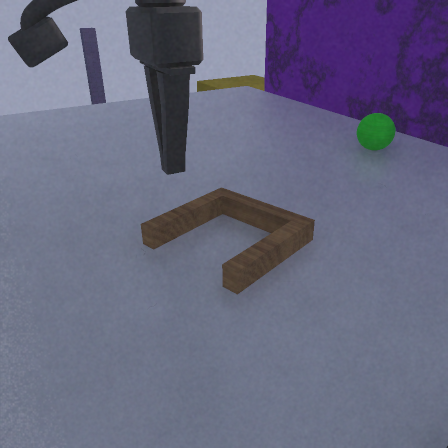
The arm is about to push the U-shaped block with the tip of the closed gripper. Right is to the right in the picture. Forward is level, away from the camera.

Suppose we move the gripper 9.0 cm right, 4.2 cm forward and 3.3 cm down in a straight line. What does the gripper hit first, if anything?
Nothing
